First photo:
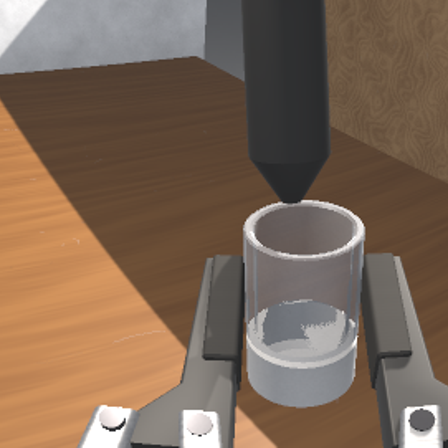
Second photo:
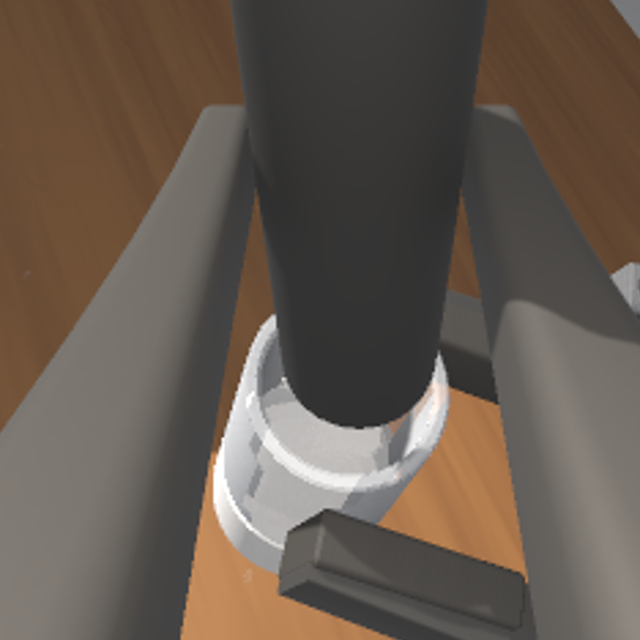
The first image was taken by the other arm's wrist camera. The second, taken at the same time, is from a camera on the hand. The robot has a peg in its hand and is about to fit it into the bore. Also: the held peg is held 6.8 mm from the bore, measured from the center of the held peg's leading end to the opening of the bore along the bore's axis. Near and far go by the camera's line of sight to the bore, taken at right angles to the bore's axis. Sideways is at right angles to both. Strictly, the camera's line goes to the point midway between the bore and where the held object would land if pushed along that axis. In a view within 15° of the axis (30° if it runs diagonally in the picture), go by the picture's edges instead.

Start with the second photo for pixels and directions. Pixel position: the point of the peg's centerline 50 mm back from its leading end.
(359, 165)
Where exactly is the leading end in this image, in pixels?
(359, 385)
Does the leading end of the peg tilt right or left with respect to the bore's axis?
Right
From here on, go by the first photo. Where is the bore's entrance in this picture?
(304, 226)
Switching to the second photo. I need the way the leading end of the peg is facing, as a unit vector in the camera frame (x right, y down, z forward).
[0.00, 0.60, 0.80]
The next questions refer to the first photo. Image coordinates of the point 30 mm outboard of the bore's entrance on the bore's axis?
(305, 97)
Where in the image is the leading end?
(291, 200)
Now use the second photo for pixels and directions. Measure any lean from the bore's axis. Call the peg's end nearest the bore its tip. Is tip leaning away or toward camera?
away
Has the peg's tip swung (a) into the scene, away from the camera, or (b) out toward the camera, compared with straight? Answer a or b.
a
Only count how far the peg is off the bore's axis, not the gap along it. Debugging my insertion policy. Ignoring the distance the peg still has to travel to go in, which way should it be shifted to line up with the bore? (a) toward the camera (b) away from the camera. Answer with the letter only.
b
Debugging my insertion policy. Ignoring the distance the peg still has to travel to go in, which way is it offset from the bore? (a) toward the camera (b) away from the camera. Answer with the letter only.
a
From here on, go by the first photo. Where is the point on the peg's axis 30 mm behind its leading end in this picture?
(285, 60)
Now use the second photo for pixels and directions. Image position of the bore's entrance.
(349, 383)
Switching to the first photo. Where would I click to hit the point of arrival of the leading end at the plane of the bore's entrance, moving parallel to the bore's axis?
(291, 228)
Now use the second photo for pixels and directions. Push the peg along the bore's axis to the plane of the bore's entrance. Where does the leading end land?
(348, 405)
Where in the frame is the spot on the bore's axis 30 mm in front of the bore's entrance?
(402, 277)
